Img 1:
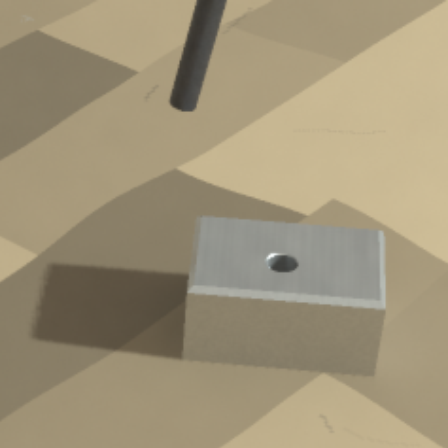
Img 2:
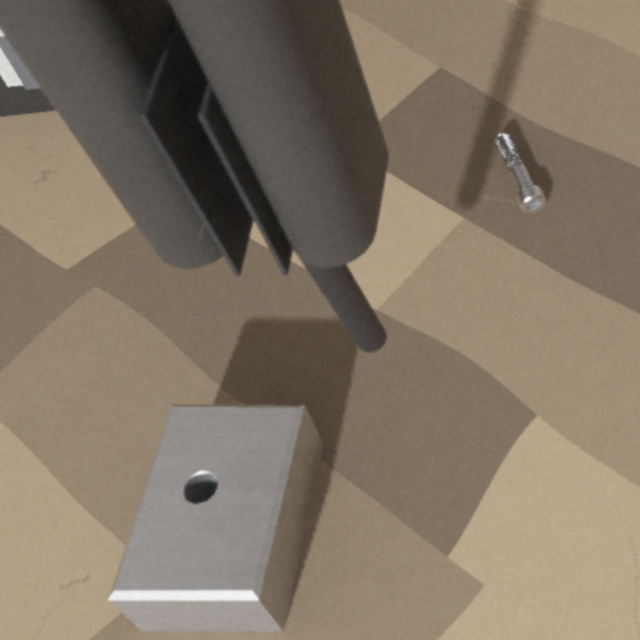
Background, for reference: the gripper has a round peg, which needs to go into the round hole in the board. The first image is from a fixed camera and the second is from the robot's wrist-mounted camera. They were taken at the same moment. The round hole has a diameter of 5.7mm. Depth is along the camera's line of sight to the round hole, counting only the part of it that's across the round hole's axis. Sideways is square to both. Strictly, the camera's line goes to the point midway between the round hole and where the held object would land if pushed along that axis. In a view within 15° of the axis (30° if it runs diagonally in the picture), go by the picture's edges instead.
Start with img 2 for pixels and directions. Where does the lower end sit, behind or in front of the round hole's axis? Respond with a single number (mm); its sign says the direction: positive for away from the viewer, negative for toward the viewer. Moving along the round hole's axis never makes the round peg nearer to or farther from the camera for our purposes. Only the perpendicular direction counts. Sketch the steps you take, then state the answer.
Img 2: lower end at x=371, y=338, round hole at x=200, y=487
Img 1: lower end at x=182, y=103, round hole at x=282, y=262
Let g be the gap along the axis, d the offset away from img 2's camera, and s the offset to the right in img 2
s ≈ 36.0 mm
In img 2 it looks 4.3 mm out along the axis: 0.53 g + 0.84 d - 0.14 s = 4.3
In img 1 it looks 28.4 mm out along the axis: 0.81 g - 0.34 d + 0.47 s = 28.4
Solving: g = 14.9 mm, d = 1.7 mm
Final answer: 1.7

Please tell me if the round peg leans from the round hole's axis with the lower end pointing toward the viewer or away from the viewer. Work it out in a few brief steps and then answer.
If it were straight, the round peg would be seen about 35° from end-on
It's seen about 26° from end-on
Its tail end leans 35 - 26 = 9° toward the viewer, so its lower end points away from the viewer
Final answer: Away

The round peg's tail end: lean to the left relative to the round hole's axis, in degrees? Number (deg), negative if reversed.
6
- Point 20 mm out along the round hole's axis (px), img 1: x=292, y=170
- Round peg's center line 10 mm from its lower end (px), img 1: x=195, y=59
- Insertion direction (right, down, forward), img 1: [-0.01, 0.74, 0.68]
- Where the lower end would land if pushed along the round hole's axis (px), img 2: x=386, y=380
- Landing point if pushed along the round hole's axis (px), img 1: x=178, y=169

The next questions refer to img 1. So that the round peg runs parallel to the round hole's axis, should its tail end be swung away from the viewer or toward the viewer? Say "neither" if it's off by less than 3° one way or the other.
neither
